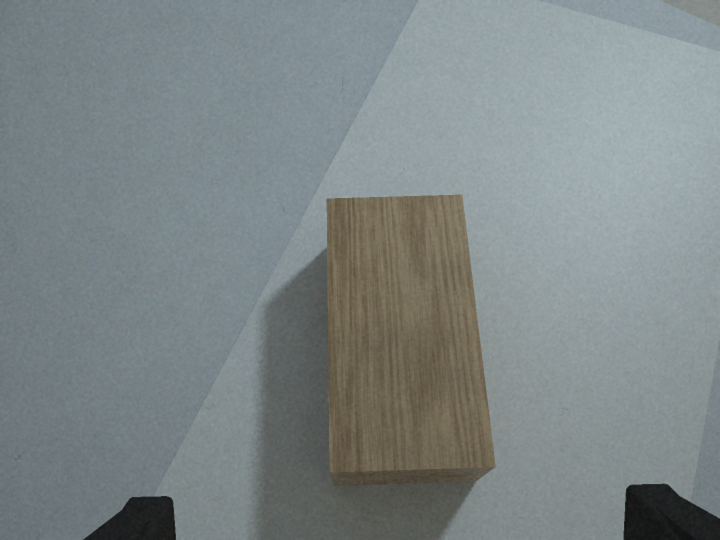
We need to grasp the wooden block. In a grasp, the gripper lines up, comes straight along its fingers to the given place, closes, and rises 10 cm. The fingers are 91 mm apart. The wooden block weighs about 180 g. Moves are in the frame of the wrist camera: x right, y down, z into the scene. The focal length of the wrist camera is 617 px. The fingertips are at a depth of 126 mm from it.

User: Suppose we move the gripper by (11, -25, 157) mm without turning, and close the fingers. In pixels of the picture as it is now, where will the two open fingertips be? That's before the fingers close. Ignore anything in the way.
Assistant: (303, 332) and (502, 327)

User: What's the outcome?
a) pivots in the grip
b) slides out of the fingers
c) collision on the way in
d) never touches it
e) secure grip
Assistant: e

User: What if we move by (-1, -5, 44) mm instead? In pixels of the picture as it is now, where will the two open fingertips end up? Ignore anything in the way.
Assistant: (220, 446) and (550, 438)
